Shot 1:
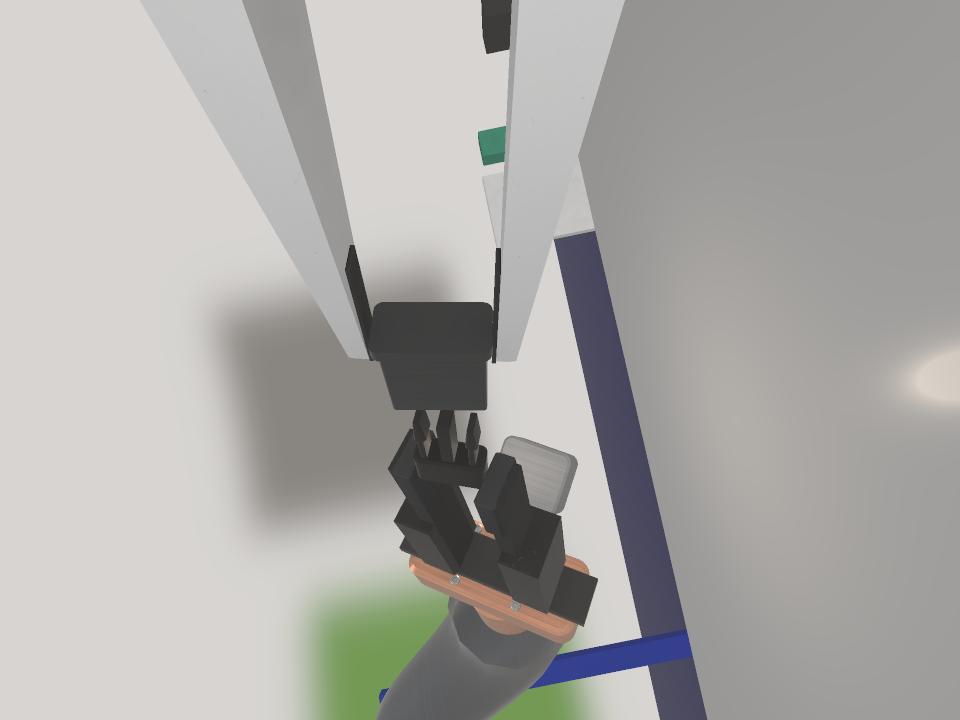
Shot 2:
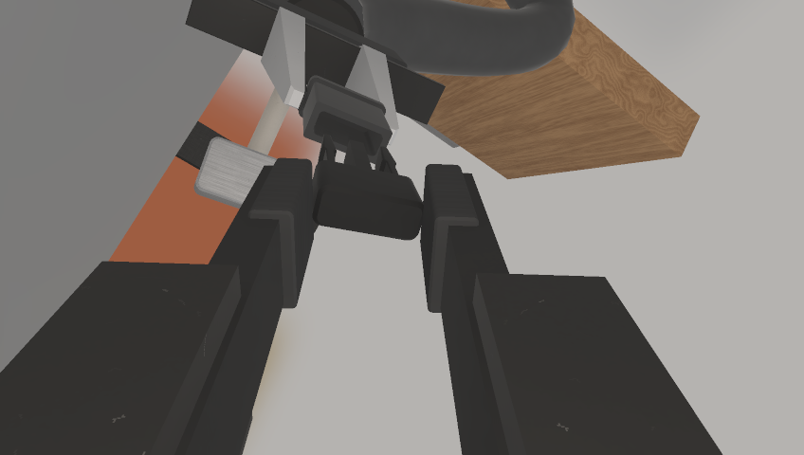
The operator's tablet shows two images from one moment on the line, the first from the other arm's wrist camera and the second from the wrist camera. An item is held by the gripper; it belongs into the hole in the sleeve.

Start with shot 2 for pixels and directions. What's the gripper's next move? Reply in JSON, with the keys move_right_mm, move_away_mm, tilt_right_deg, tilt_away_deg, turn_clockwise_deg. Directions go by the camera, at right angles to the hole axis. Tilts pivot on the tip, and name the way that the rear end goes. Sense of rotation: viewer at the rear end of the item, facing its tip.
{"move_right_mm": -0.1, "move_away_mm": -0.1, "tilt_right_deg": 0, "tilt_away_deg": 0, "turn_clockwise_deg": 9}

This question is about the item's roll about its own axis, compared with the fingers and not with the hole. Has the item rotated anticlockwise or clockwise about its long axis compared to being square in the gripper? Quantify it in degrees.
Clockwise, 13 deg
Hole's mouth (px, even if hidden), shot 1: (441, 390)
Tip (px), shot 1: (444, 418)
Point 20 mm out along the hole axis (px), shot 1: (446, 423)
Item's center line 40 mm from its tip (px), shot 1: (452, 469)
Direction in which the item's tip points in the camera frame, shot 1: [-0.02, -0.54, -0.84]
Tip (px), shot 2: (353, 152)
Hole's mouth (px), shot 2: (348, 134)
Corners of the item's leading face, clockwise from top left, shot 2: (323, 133), (387, 147), (381, 169), (318, 156)
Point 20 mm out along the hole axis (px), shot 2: (353, 156)
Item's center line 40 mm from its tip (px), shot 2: (369, 210)
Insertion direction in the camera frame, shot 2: [-0.16, -0.46, 0.88]
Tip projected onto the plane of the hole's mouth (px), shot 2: (348, 134)
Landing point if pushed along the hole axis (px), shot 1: (440, 391)
